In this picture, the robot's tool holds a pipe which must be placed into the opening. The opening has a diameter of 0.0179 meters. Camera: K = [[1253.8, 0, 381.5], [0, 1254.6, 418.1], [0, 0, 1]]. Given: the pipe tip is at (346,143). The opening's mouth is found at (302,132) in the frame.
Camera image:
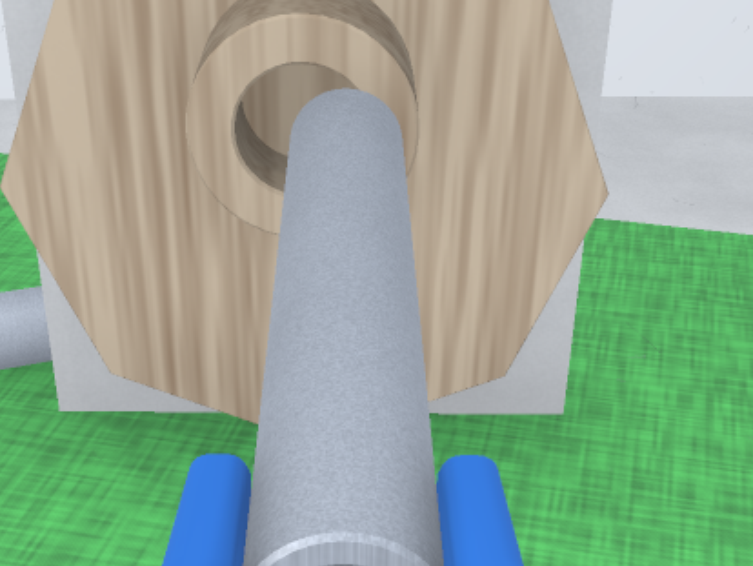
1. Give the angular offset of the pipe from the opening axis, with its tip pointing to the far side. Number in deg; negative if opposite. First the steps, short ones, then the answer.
Tip at (346,143)
50 mm back along its center line: (345,331)
If it were straight, that would be at (345,331)
The difference has a component of 0.0 px to the near side
At about 9.03 px/mm, that's 0.0 / 9.03 = 0.0 mm
Its back end leans asin(0.0 / 50) = 0° that way
Final answer: 0
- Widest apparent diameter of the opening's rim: 137 px
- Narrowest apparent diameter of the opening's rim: 129 px
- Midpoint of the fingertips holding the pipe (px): (344,506)
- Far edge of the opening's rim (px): (300,196)
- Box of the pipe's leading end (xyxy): [290, 88, 402, 195]
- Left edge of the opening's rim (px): (234,128)
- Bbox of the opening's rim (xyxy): [234, 65, 370, 195]
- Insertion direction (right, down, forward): [-0.02, -0.55, 0.84]
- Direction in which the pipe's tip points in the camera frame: [-0.02, -0.55, 0.84]
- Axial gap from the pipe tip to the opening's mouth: 2.2 mm
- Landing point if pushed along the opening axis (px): (346,137)
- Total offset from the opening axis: 5.8 mm
